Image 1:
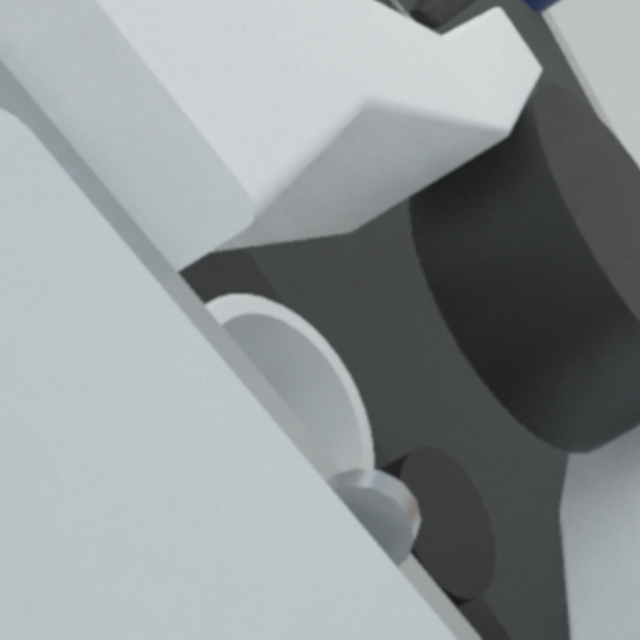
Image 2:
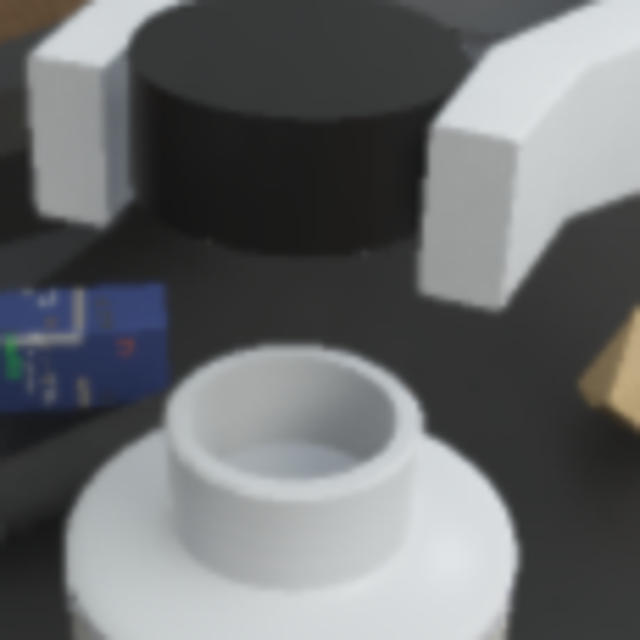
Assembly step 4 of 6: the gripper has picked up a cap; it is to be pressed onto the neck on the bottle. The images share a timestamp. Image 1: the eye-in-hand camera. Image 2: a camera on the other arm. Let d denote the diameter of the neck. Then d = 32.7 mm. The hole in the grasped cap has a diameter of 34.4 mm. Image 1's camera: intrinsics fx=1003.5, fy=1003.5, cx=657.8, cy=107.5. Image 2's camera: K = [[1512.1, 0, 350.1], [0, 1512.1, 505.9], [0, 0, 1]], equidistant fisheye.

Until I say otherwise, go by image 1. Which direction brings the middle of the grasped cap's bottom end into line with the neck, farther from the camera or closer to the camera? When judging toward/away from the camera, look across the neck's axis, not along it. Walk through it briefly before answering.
Image 1: leading end at [516, 299], neck at [287, 412]
Image 2: leading end at [291, 175], neck at [293, 415]
Let g be the gap along the axis, d the offset away from image 1's camera, and s the offset downward in image 1
s ≈ 1.9 mm
In image 1 it looks 26.5 mm out along the axis: 0.82 g + 0.57 d = 26.5
In image 2 it looks 27.8 mm out along the axis: 0.81 g - 0.46 d + 0.37 s = 27.8
Solving: g = 32.9 mm, d = -0.9 mm
Answer: farther
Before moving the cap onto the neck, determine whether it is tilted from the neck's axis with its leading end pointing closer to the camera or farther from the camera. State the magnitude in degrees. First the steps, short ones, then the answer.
If it were straight, the cap would be seen about 68° from end-on
It's seen about 68° from end-on
Its rear end leans 68 - 68 = 0°
Answer: 0 degrees
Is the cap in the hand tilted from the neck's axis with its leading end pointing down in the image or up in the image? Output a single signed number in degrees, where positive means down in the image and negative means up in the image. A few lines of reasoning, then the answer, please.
Leading end at [516, 299]
10 mm back along its center line: [587, 255]
If it were straight, that would be at [589, 257]
The difference has a component of 2.1 px up in the image
At about 8.87 px/mm, that's 2.1 / 8.87 = 0.2 mm
Its rear end leans asin(0.2 / 10) = 1° that way, so its leading end points down in the image
Answer: +1
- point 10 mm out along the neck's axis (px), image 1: [353, 374]
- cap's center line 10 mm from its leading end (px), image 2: [295, 98]
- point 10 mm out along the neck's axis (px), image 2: [294, 349]
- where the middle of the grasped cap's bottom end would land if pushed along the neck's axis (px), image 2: [286, 405]
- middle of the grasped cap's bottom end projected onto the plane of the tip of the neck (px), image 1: [290, 429]
